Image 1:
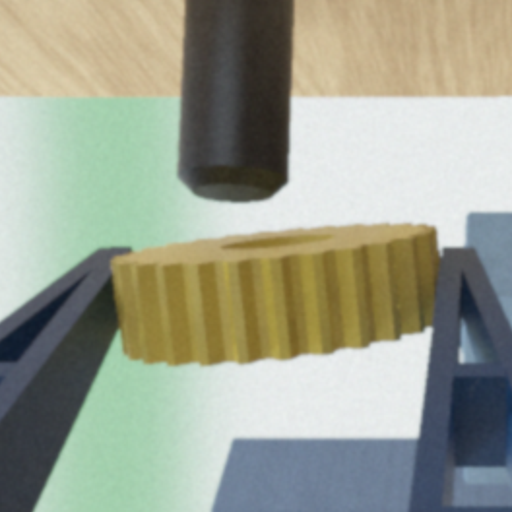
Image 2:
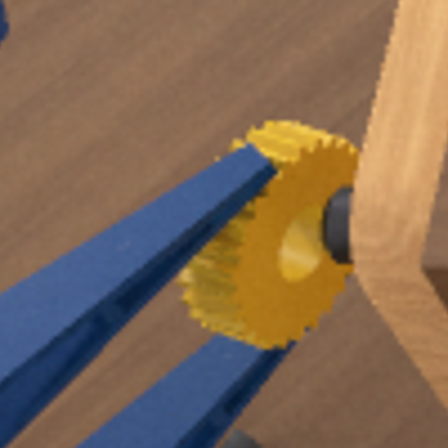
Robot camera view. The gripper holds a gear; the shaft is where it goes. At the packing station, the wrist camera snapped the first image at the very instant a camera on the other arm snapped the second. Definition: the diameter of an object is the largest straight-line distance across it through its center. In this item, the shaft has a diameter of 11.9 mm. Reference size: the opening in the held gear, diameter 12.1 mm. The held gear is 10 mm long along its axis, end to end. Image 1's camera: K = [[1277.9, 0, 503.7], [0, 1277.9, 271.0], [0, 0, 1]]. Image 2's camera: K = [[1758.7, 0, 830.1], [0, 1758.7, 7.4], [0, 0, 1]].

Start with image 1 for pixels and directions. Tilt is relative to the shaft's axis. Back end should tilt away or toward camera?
toward

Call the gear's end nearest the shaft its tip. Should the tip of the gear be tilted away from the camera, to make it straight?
Yes

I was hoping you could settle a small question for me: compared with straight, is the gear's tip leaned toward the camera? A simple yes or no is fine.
Yes

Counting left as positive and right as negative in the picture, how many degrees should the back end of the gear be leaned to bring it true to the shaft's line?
8°

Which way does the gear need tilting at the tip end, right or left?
Right

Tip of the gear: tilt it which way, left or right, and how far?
8° to the right

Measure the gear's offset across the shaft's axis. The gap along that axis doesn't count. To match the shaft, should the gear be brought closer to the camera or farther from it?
Farther

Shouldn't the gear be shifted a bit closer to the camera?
No

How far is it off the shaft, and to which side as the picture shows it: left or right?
4.8 mm to the right

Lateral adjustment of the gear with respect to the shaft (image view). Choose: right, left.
Left
